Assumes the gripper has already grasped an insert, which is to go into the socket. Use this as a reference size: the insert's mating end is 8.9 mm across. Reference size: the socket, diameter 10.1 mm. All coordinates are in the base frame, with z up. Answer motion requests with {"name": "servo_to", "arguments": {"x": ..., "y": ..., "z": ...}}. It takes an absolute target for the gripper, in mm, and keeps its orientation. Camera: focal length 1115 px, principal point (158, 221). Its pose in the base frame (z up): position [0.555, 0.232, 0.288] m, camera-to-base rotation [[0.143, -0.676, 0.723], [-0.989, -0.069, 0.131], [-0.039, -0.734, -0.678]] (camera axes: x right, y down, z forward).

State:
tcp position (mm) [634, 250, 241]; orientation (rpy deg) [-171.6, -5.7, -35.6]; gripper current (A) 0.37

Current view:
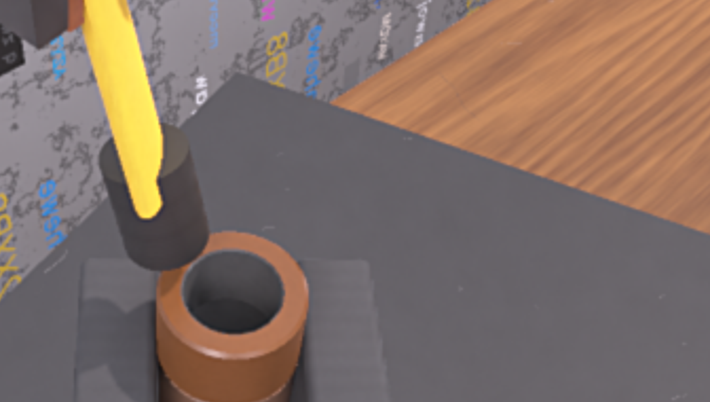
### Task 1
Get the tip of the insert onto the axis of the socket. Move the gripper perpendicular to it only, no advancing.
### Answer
{"name": "servo_to", "arguments": {"x": 631, "y": 243, "z": 240}}
